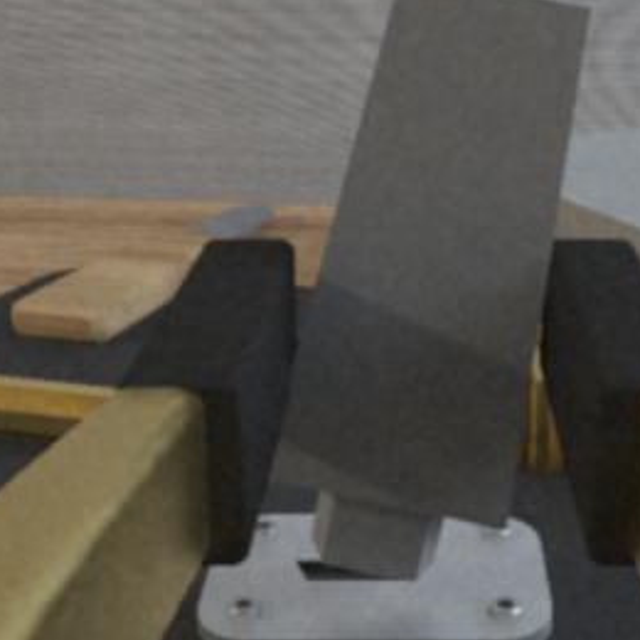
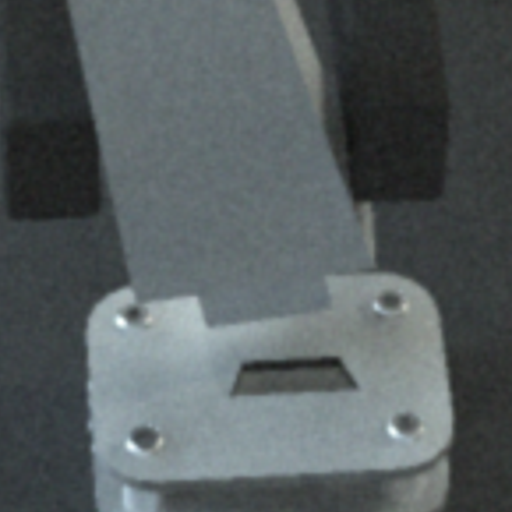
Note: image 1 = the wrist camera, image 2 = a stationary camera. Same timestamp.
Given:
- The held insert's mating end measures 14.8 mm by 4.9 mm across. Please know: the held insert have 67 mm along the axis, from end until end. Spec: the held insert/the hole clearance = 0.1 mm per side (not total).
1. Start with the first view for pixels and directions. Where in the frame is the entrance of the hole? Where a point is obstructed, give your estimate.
(354, 570)

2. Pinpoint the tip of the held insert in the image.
(369, 563)

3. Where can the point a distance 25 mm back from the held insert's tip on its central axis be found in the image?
(414, 360)

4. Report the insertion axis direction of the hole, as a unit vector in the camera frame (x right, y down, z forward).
[0.00, 0.97, 0.23]

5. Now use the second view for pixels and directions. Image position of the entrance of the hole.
(292, 376)

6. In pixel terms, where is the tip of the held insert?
(269, 303)

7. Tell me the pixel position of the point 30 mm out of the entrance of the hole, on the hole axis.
(297, 198)

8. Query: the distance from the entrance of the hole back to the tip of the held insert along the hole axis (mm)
5

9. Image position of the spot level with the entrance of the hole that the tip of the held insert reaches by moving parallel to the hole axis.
(269, 330)

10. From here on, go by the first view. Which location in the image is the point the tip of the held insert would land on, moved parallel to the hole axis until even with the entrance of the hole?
(370, 601)

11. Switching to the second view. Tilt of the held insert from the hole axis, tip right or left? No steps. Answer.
right

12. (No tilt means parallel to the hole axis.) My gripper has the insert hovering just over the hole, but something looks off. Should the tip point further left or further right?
Further left.

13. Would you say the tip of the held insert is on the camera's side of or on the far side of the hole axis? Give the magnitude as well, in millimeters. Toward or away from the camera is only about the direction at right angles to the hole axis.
7 mm to the far side

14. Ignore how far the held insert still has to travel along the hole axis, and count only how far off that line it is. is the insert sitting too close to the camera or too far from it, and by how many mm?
too far from the camera, 7 mm

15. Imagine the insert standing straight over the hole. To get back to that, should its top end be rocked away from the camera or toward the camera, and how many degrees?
Away from the camera, 3 degrees.

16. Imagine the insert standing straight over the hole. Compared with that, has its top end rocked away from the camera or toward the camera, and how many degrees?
Toward the camera, 3 degrees.

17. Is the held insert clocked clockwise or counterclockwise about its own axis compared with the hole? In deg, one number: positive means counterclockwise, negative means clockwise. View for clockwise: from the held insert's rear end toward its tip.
-3
